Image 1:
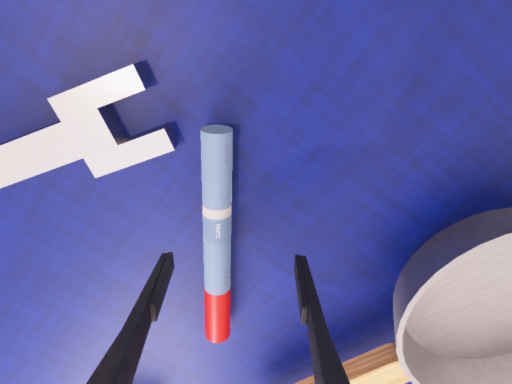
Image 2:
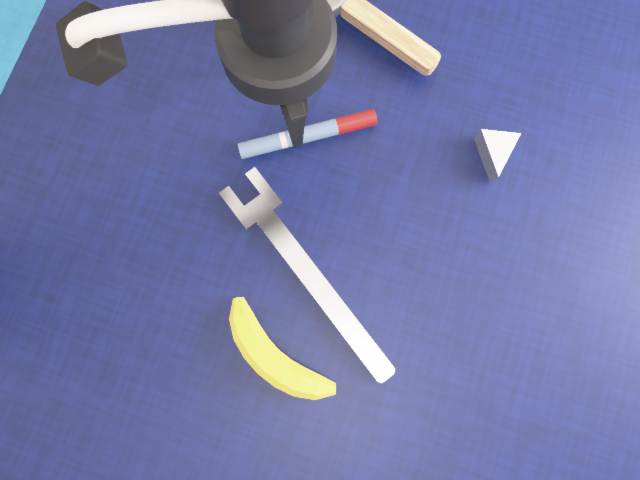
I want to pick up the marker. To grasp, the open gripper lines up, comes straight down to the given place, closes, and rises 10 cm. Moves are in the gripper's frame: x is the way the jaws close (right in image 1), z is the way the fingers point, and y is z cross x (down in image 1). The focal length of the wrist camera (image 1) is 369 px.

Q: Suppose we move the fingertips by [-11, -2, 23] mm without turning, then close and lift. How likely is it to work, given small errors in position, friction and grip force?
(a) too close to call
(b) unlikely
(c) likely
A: b

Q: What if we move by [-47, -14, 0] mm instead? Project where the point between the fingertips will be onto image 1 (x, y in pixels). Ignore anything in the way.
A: [133, 234]

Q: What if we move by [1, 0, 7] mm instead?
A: [236, 252]

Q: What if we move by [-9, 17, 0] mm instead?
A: [215, 287]

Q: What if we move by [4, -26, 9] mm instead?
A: [243, 205]
